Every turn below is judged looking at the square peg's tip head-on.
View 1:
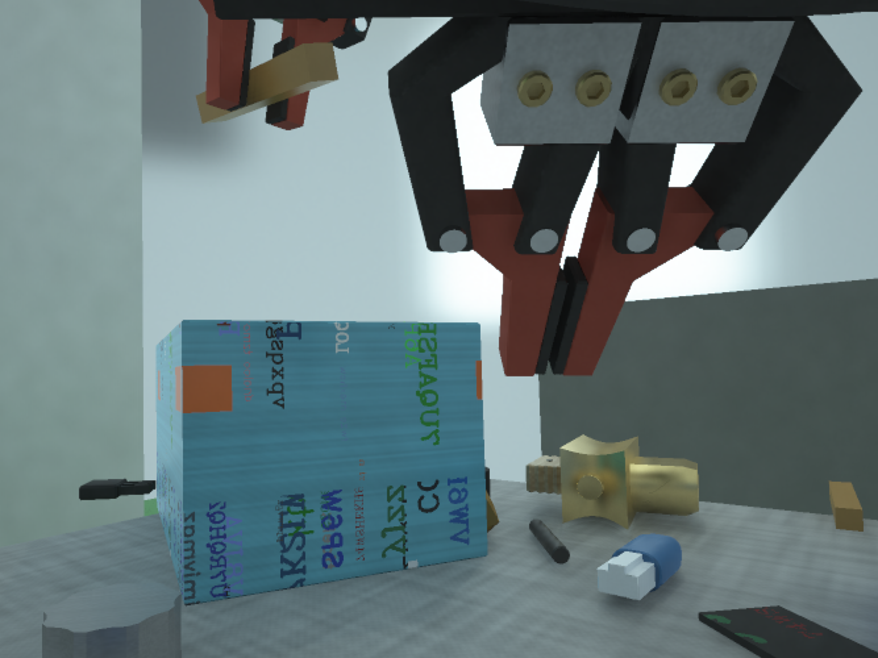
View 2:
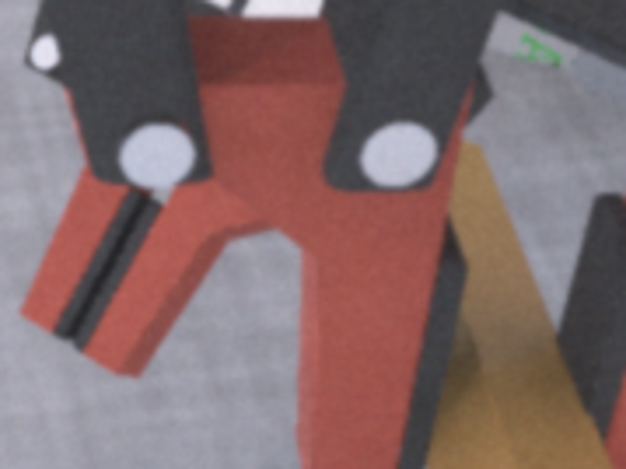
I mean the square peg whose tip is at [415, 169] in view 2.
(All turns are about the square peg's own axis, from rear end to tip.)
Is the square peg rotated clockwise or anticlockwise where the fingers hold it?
anticlockwise
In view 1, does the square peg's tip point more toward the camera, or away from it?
toward
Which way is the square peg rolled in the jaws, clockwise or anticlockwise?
anticlockwise
